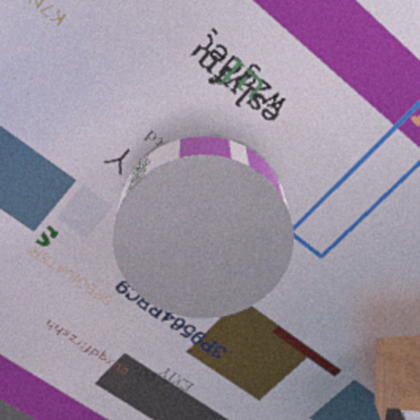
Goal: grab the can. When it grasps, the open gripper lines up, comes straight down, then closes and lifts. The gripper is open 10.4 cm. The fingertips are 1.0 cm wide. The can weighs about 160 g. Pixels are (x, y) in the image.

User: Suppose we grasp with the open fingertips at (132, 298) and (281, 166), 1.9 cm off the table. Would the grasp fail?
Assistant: No
